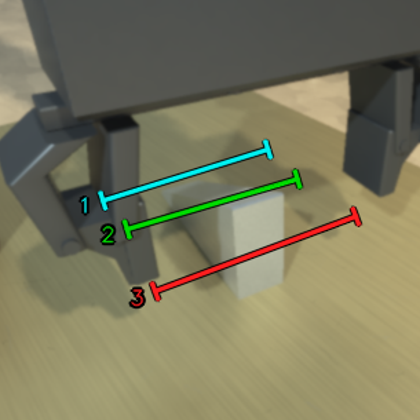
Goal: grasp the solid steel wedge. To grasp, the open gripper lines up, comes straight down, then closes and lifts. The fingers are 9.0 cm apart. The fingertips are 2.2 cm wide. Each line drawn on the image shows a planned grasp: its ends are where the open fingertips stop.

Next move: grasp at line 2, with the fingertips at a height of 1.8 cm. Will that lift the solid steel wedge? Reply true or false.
true
